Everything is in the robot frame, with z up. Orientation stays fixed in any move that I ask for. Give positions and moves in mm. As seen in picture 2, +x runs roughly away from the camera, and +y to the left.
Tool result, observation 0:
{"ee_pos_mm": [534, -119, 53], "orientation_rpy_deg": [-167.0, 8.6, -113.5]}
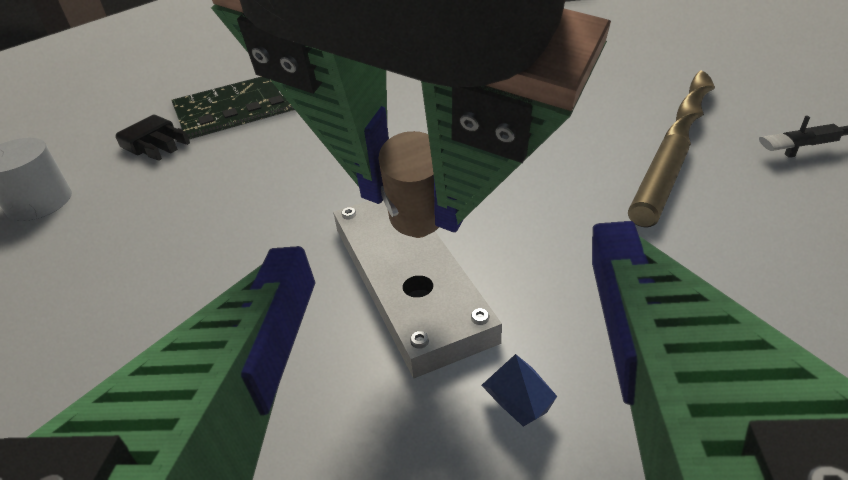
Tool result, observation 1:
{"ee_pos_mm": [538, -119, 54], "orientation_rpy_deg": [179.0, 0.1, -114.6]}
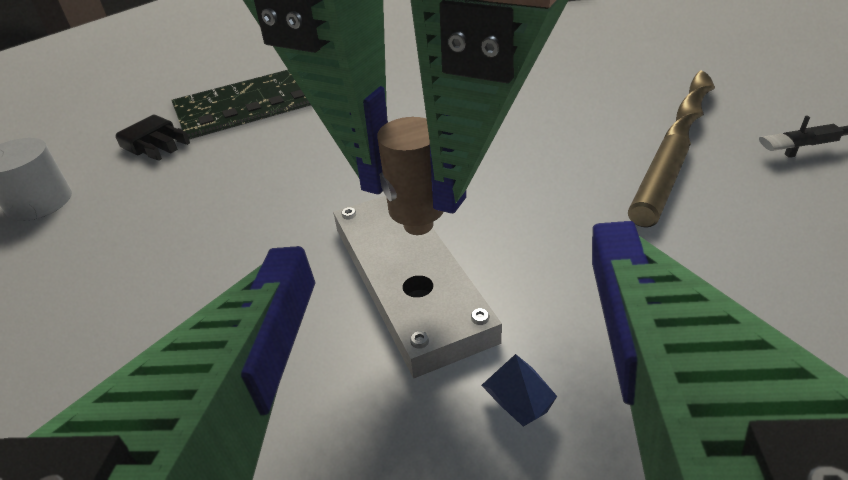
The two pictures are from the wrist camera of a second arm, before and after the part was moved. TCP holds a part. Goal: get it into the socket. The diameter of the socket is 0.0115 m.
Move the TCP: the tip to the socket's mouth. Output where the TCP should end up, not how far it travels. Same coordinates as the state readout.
[539, -117, 25]
